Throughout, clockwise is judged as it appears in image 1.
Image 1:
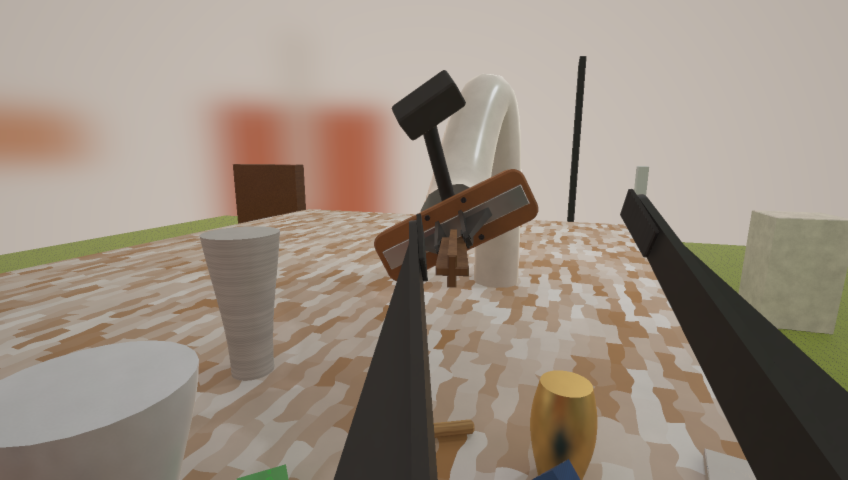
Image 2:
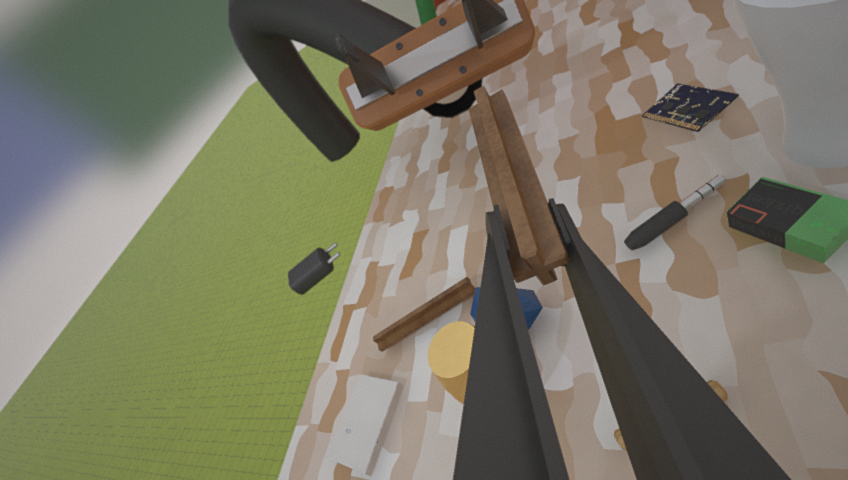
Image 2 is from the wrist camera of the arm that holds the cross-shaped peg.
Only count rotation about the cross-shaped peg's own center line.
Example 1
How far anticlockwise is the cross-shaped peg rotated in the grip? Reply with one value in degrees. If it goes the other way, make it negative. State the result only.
-27

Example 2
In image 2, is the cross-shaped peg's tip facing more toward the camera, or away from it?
away

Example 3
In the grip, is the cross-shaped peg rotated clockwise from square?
yes
